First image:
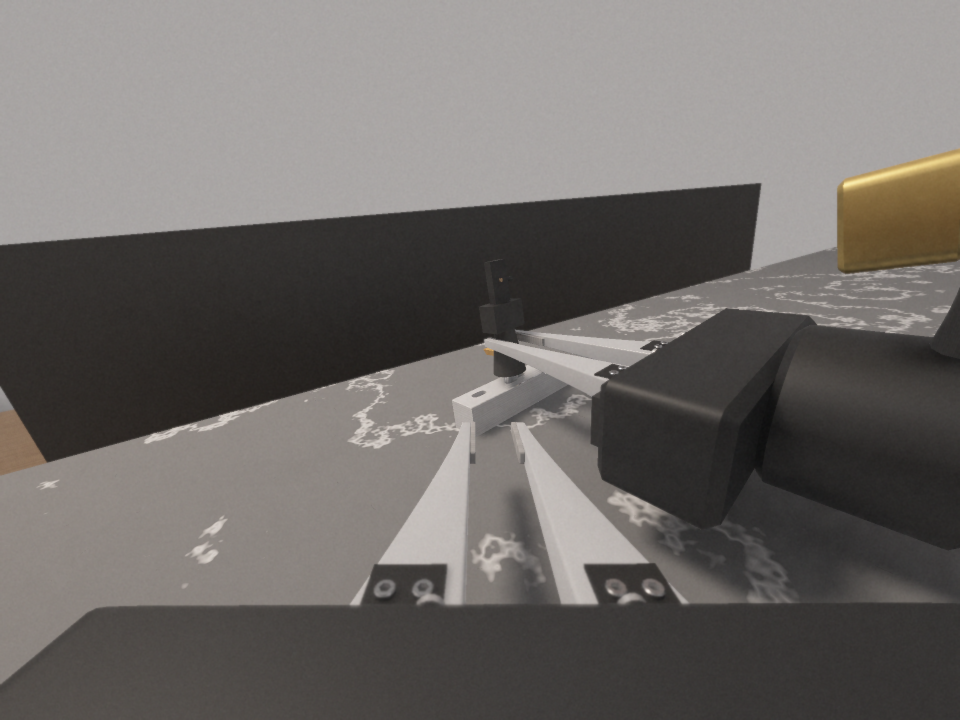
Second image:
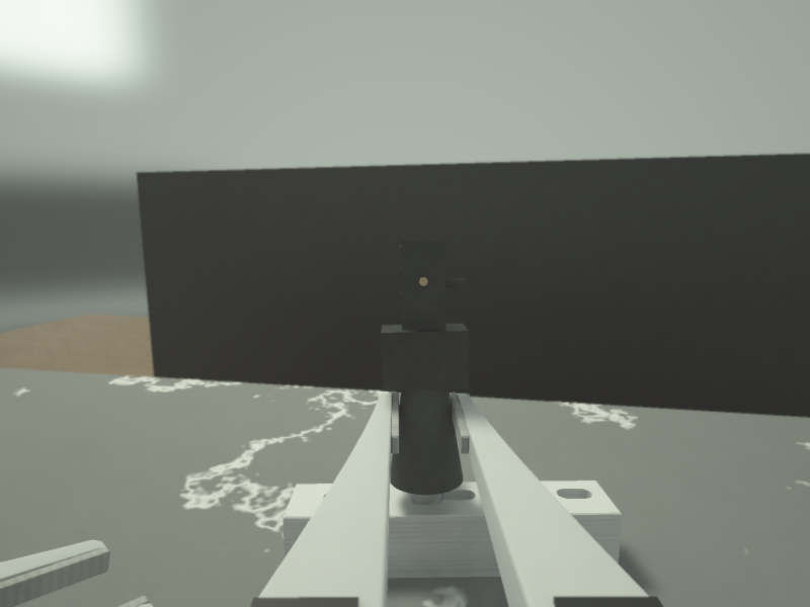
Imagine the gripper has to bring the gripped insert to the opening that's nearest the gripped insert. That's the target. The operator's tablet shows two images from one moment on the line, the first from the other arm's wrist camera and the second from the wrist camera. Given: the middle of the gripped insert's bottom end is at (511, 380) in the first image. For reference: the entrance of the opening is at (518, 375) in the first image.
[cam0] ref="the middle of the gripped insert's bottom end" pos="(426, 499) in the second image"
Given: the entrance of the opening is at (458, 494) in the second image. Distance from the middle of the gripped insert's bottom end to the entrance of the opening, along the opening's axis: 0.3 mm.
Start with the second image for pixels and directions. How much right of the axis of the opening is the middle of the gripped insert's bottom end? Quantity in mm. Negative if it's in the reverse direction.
-11.4

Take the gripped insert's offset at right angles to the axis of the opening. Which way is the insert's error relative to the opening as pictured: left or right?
Left

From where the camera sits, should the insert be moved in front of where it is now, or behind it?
behind

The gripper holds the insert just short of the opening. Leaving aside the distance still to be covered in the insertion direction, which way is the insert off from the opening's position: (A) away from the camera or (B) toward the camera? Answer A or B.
B

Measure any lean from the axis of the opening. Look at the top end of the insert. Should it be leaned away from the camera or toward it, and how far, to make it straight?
Toward the camera, 2 degrees

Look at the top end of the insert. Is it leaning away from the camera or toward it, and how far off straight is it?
Away from the camera, 2 degrees

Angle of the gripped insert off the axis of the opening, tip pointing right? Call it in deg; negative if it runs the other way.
1

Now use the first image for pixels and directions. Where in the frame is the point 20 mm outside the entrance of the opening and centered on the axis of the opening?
(515, 352)

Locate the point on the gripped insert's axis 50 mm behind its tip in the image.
(502, 318)

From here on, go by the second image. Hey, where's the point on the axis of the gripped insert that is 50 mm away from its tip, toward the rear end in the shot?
(424, 362)

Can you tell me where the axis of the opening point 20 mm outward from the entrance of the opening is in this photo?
(458, 443)

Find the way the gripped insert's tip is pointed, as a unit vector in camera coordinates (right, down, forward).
[0.02, 0.99, 0.12]

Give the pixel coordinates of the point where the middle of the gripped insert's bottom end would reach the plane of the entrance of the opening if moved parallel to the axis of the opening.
(426, 500)

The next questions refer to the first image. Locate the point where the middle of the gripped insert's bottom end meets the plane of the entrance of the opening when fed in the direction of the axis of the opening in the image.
(511, 381)
